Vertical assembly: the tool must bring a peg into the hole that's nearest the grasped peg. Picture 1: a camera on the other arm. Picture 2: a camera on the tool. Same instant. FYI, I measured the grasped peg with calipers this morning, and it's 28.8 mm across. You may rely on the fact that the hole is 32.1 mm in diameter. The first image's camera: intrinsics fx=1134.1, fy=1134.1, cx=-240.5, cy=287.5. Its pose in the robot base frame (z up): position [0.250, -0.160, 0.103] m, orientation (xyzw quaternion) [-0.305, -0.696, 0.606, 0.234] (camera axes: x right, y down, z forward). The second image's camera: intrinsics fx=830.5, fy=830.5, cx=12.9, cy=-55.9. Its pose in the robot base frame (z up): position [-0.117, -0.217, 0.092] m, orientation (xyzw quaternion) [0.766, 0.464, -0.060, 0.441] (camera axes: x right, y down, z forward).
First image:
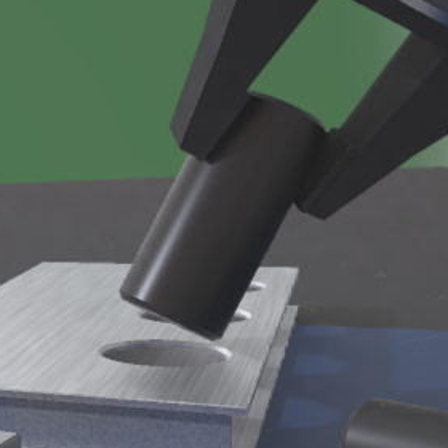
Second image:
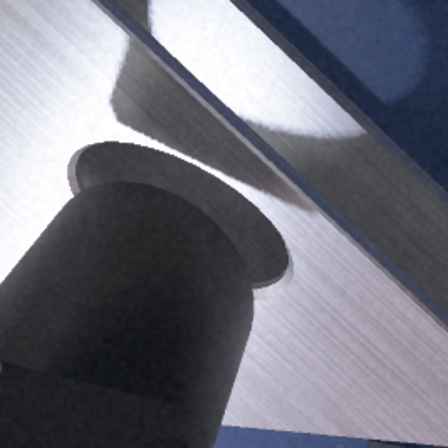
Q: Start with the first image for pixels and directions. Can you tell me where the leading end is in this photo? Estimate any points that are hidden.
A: (166, 319)
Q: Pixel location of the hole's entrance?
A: (163, 352)
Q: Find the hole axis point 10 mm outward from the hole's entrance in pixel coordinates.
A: (164, 315)
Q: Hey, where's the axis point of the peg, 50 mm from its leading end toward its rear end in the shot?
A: (254, 149)
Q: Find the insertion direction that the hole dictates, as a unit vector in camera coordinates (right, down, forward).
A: [0.04, 0.99, 0.16]
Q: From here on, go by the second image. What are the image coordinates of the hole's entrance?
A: (172, 223)
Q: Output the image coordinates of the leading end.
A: (147, 275)
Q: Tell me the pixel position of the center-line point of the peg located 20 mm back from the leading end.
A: (94, 373)
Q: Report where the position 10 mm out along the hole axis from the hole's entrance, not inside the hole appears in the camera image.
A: (144, 284)
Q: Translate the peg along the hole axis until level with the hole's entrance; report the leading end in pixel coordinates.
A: (173, 221)
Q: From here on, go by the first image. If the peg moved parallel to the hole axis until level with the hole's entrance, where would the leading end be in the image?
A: (166, 352)
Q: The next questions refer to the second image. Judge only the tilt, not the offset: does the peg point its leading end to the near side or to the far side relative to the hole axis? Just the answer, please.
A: Far side
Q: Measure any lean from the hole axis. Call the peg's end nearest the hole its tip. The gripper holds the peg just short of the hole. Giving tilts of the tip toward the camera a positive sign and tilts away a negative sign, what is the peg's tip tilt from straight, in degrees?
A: -28°
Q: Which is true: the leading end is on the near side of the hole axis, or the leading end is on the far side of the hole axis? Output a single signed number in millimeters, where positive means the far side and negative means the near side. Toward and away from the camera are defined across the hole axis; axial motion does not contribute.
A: -0.7
